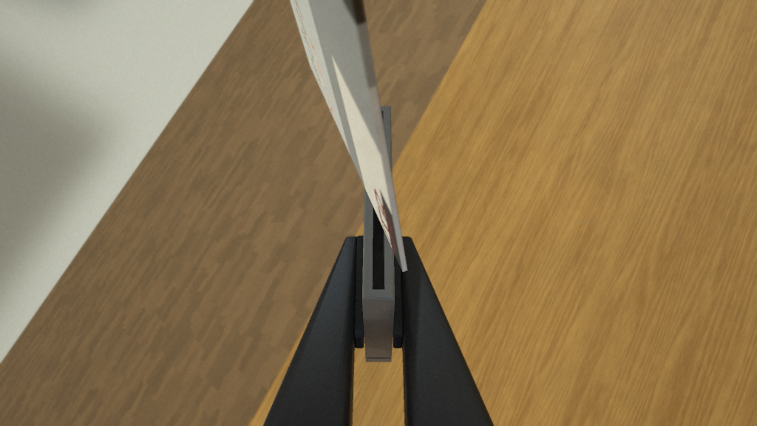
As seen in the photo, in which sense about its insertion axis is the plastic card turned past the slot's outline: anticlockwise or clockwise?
anticlockwise
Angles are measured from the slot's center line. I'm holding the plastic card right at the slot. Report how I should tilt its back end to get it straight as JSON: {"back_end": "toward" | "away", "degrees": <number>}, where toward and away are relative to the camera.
{"back_end": "away", "degrees": 5}
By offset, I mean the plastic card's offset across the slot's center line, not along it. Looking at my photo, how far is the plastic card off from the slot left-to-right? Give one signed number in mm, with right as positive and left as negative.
-5.5 mm
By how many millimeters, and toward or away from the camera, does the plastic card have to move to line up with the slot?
11.8 mm away from the camera.
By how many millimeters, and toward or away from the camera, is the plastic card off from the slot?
11.8 mm toward the camera.
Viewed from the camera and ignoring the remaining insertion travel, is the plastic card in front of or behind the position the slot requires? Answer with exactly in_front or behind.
in_front
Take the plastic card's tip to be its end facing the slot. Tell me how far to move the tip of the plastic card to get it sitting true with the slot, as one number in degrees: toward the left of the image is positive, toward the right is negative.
7°
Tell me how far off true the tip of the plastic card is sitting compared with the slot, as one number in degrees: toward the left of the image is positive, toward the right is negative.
-7°
